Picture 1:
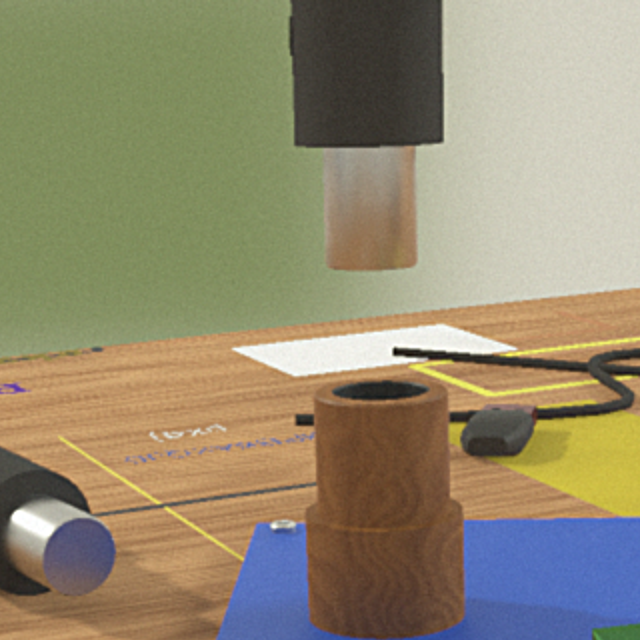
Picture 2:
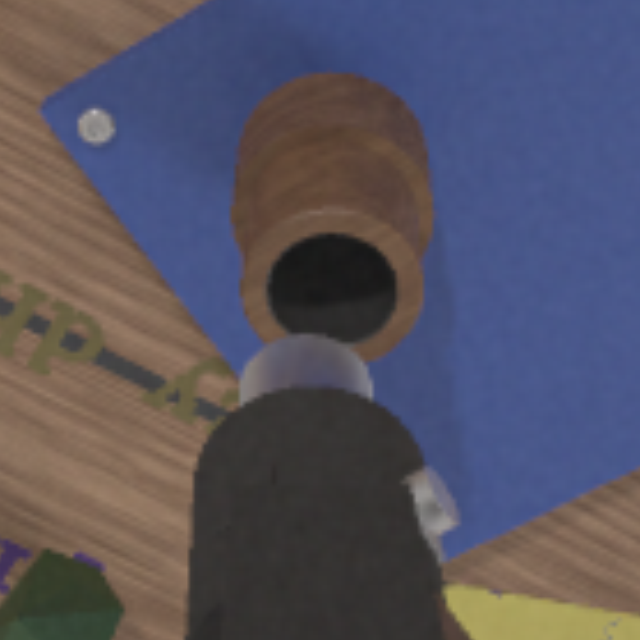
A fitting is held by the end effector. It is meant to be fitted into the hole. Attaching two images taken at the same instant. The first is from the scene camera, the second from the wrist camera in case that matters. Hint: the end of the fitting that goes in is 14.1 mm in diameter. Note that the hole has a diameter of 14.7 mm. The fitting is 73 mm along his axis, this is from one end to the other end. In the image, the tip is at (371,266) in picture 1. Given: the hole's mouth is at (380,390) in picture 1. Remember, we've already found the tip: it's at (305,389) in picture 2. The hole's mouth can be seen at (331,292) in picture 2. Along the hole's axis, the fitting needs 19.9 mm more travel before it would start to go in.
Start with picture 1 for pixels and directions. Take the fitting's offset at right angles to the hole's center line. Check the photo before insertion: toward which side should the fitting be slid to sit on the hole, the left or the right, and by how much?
The right, 0.8 mm

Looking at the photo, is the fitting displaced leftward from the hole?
Yes

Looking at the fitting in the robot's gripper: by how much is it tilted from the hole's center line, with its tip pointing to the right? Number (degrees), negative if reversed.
-0.5

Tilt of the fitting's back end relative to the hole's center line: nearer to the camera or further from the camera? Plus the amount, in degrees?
further, 2.4 degrees

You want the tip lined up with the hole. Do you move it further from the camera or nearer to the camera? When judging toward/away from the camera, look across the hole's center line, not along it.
further

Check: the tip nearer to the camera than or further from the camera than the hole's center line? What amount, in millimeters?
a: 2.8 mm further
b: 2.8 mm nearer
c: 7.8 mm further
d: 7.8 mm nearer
b

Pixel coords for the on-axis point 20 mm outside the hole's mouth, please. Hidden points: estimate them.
(376,262)

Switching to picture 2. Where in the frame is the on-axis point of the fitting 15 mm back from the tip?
(309,467)

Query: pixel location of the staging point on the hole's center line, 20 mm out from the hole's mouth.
(331,382)

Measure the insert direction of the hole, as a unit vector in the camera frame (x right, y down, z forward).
[0.04, -0.44, 0.90]

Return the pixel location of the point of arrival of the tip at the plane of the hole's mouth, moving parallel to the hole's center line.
(308,298)

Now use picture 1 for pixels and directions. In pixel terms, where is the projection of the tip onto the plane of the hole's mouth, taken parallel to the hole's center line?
(375,394)
